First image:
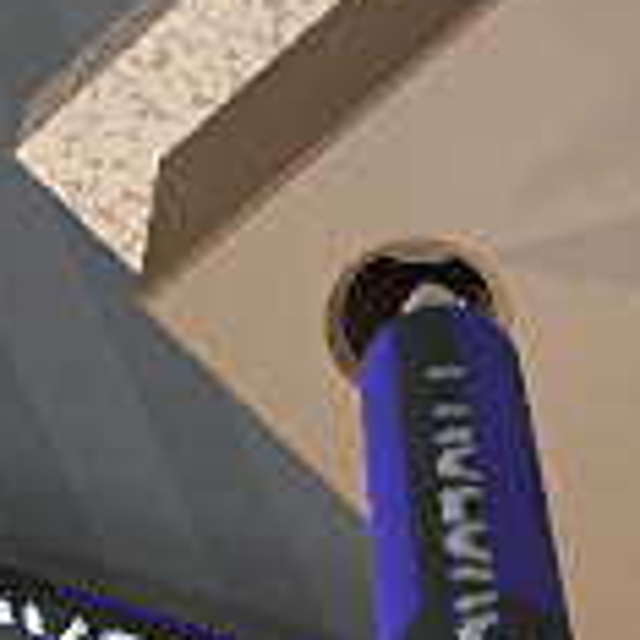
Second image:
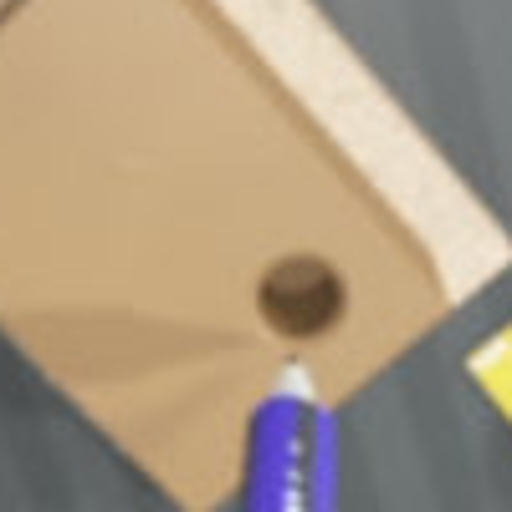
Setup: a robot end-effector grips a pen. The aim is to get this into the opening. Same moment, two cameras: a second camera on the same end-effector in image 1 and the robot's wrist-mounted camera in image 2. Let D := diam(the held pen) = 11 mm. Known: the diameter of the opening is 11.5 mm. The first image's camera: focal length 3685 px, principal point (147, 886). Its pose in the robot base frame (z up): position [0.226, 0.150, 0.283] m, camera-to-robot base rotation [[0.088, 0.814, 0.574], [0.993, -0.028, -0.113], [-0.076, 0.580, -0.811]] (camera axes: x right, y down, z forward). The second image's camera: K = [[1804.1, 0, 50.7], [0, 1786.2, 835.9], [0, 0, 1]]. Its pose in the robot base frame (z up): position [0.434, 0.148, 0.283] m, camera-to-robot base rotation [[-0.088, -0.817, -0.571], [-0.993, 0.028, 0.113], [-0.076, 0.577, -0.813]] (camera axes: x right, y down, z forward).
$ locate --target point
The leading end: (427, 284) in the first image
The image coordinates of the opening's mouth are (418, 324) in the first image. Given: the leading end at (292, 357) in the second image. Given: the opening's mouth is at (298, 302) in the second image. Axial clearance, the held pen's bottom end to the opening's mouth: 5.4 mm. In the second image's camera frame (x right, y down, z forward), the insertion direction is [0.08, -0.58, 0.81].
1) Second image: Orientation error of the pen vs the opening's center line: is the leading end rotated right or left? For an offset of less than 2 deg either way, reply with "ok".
right

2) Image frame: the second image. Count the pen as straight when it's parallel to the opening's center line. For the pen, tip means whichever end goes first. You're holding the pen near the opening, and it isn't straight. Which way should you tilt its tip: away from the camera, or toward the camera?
away

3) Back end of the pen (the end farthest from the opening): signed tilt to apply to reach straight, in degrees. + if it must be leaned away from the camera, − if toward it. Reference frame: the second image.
-6.9°

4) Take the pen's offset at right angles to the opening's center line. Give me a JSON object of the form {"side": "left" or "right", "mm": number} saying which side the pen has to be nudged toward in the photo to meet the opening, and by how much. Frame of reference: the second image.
{"side": "right", "mm": 1.5}

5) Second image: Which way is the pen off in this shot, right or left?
It's off to the left.

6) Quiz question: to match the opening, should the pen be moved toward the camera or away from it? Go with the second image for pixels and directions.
Toward it
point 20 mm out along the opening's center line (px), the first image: (413, 455)
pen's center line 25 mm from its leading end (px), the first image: (444, 408)
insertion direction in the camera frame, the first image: [0.08, -0.58, 0.81]
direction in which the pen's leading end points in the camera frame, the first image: [0.02, -0.47, 0.88]
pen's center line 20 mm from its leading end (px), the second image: (287, 431)
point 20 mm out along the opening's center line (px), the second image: (303, 353)
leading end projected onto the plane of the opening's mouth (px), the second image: (291, 343)
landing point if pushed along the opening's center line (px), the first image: (428, 250)
